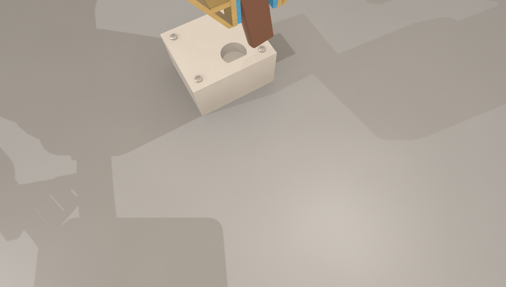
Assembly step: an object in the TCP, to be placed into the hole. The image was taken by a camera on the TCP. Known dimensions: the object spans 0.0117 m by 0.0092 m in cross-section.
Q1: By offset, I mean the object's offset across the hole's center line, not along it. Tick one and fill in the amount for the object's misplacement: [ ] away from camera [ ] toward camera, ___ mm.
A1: Toward camera, 7.3 mm
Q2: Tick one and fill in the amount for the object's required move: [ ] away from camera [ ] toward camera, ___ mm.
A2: Away from camera, 7.3 mm
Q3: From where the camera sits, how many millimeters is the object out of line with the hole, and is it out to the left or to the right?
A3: 12.7 mm, to the right
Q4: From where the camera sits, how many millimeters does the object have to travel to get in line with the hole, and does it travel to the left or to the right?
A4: 12.7 mm, to the left
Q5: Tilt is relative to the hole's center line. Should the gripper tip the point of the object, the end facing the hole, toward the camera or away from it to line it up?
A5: Toward the camera
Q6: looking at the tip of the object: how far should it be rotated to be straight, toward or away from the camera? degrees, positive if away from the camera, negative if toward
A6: -5.9°
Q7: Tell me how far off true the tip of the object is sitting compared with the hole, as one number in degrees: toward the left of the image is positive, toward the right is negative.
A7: -10.1°
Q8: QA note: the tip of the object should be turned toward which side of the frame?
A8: Left
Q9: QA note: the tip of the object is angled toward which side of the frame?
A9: Right
